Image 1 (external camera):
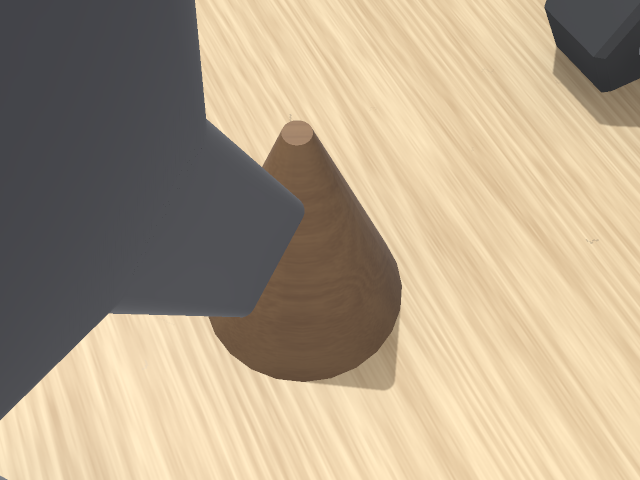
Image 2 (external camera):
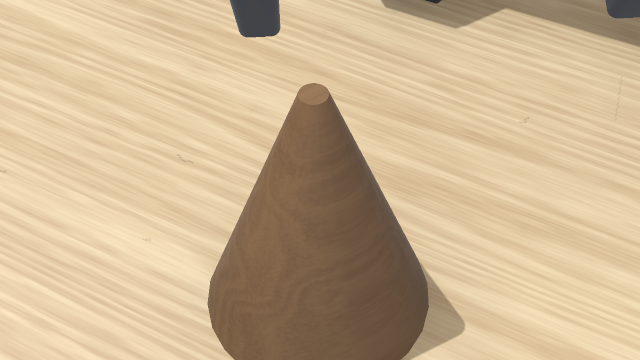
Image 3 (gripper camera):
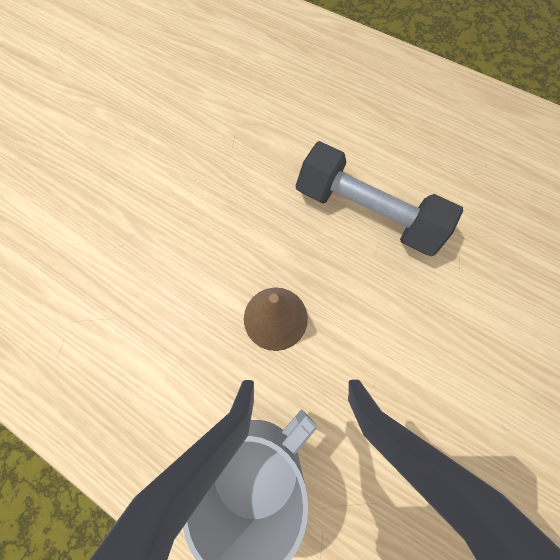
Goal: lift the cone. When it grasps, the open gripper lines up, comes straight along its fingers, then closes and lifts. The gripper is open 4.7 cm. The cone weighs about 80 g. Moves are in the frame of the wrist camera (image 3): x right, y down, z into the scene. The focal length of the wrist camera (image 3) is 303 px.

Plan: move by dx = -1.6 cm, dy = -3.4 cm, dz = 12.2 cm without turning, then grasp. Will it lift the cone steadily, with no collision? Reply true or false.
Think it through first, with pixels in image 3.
Open fingertips: [248, 304] and [300, 304]
Their height above the table: 6.9 cm
Way in: clear.
The fingers overlap it by 1.9 cm from their tips.
Width at the pads: 2.2 cm
Once gripped, the pads press on it about 20° from head-on.
Weight: about 80 g
Center of mass: [275, 313]
The pads can hold that.
Answer: true

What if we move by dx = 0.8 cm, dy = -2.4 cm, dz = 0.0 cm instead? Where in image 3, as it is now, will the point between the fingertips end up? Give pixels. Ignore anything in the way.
[317, 342]

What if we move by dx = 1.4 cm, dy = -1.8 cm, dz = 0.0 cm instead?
[330, 355]

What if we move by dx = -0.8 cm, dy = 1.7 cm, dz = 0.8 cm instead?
[285, 418]

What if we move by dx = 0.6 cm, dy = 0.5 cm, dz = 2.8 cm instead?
[308, 382]
